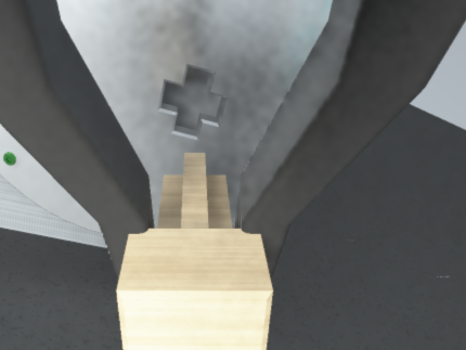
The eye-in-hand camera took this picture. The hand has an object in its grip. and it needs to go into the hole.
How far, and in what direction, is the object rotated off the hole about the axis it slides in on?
15 degrees counterclockwise
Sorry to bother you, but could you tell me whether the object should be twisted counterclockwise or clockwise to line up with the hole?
Clockwise
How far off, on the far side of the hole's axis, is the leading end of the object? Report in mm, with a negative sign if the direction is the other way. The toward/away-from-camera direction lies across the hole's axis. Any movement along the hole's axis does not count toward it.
8.2
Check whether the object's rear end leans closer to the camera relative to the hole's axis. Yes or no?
Yes
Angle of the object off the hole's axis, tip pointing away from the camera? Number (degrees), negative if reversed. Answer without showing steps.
5
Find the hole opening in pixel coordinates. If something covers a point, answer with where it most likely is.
(192, 103)
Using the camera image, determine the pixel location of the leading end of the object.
(194, 185)
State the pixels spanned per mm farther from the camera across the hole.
3.2
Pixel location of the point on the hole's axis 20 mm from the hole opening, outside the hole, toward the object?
(196, 125)
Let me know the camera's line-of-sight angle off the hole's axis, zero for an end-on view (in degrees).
17 deg
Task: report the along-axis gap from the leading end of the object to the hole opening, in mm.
43.4 mm
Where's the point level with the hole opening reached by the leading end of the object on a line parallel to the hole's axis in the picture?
(186, 130)
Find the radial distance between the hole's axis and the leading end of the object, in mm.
8.9 mm
